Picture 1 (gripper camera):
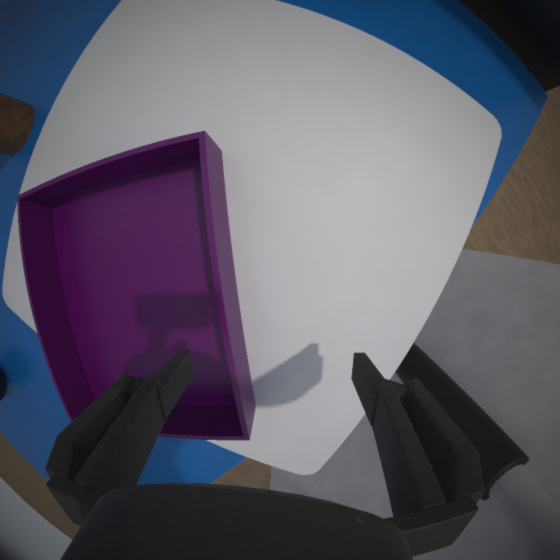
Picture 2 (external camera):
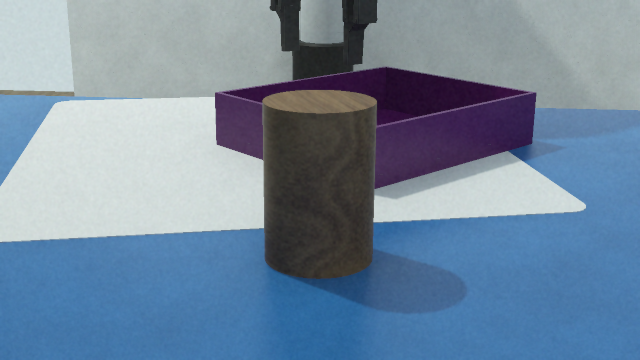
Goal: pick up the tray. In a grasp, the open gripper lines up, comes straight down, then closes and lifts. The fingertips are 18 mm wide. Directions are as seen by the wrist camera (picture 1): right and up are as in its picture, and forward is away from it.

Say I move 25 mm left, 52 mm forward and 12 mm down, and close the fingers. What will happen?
It's held firmly, and lifts cleanly.

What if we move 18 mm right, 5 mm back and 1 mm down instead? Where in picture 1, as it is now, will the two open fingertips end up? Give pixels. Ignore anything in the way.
[219, 369] and [384, 368]

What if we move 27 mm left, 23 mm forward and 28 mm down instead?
[169, 389] and [302, 396]

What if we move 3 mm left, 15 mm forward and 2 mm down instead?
[193, 360] and [341, 362]

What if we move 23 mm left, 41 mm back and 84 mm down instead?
[151, 506] and [314, 523]

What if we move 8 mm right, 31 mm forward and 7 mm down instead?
[215, 360] and [351, 361]

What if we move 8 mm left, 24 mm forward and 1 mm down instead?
[190, 354] and [331, 357]

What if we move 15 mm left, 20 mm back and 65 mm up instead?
[151, 252] and [334, 250]
